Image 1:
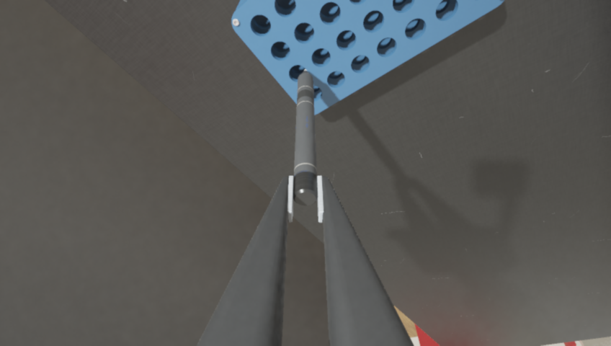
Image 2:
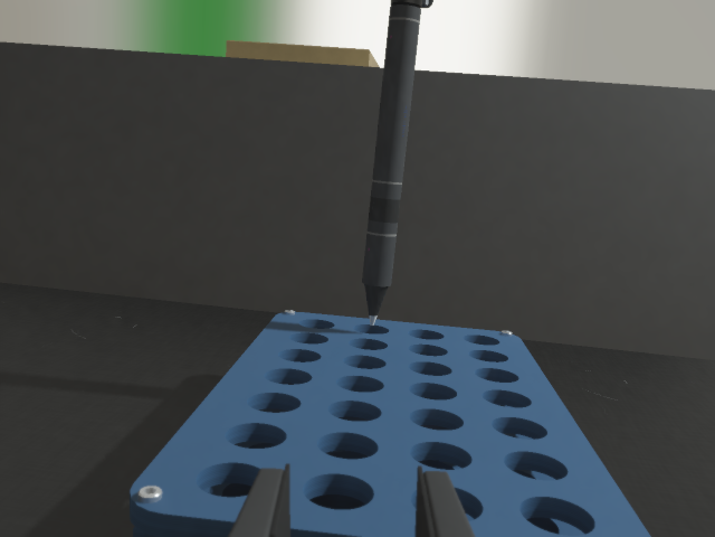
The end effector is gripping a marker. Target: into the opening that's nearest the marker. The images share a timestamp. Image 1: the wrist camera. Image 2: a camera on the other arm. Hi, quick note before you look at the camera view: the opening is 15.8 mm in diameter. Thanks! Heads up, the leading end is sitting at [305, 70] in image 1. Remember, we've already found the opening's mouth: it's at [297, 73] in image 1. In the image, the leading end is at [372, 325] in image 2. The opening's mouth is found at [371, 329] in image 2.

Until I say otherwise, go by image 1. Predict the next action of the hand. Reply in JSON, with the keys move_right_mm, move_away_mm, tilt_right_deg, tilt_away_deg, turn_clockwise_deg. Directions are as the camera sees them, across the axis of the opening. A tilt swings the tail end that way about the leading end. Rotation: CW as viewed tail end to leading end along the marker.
{"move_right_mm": -6.4, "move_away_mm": 5.4, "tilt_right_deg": 0, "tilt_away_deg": 1, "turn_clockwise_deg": 0}
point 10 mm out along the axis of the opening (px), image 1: [297, 79]
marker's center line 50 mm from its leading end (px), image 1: [305, 101]
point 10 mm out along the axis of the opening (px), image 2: [373, 306]
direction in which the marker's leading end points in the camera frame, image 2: [-0.10, 0.98, 0.17]
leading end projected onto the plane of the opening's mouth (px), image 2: [371, 334]
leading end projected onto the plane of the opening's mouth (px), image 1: [305, 67]

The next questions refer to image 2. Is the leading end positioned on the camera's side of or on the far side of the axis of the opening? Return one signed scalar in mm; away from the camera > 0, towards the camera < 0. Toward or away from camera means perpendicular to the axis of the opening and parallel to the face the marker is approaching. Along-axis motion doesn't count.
-8.3

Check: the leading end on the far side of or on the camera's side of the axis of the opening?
camera's side
